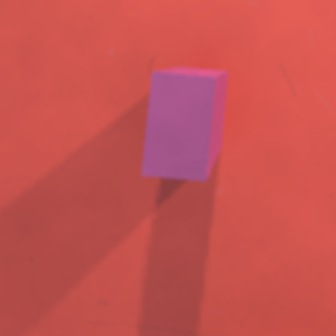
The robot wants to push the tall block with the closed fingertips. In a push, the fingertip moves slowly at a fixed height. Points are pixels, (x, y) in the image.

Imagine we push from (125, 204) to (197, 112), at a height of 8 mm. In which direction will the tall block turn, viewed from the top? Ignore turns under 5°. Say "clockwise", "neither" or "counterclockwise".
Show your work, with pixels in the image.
In the image, it goes mostly up.
The center of mass is at (191, 114). Projected to the push's height, it's at (199, 108).
The push's line passes through the center of mass.
Pushing up, through the center of mass, slides it with almost no turn.
Answer: neither
